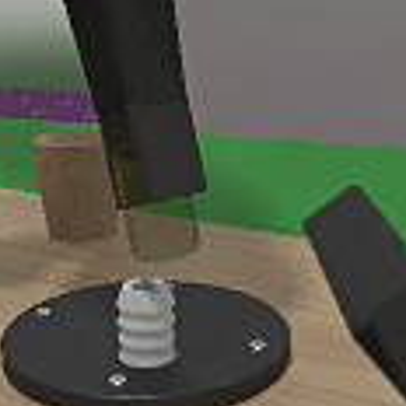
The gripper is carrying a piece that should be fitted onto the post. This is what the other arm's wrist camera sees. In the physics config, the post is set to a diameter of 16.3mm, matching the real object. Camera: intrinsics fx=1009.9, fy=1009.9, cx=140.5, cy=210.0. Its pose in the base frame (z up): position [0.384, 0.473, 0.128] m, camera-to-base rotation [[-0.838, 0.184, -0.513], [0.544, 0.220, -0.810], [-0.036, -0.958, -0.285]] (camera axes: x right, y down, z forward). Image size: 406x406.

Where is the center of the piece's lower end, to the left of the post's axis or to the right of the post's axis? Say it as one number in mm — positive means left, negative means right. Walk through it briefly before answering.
Leading end at [166, 249], post at [145, 285]
Gap along the axis ≈ 11.9 mm
Pushed straight on, it lands at [167, 290]
Its miss has a component of 22.4 px right
Scale that way ≈ 3.63 px/mm
Offset = 22.4 / 3.63 = 6.2 mm
Final answer: -6.2

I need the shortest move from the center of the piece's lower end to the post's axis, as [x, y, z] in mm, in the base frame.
[3.0, -6.7, 0.0]

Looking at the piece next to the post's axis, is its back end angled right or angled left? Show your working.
Leading end at [166, 249]
10 mm back along its center line: [160, 214]
If it were straight, that would be at [165, 213]
The difference has a component of 5.2 px left
At about 3.74 px/mm, that's 5.2 / 3.74 = 1.4 mm
Its back end leans asin(1.4 / 10) = 8° that way, so its leading end points right
Final answer: left

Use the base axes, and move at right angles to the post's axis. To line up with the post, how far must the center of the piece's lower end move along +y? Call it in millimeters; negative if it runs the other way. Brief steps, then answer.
Move right ≈ -6.2 mm, along [-0.84, 0.55, 0.00]
Move to the far side ≈ 4.0 mm, along [-0.55, -0.84, 0.00]
y: -6.2 × 0.55 + 4.0 × -0.84 = -6.8 mm
Final answer: -6.8

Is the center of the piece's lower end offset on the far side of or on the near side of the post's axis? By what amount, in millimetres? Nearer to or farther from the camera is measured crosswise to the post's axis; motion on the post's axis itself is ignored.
Unclear from this view: probably between 9.0 mm to the near side and 3.0 mm to the far side. I'd look again from closer, or from another side.

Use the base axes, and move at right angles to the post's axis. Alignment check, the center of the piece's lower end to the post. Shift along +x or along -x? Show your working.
Move right ≈ -6.2 mm, along [-0.84, 0.55, 0.00]
Move to the far side ≈ 4.0 mm, along [-0.55, -0.84, 0.00]
x: -6.2 × -0.84 + 4.0 × -0.55 = 3.0 mm
Final answer: +x
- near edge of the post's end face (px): [145, 294]
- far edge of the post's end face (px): [145, 277]
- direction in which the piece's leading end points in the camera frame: [0.17, 0.94, 0.31]
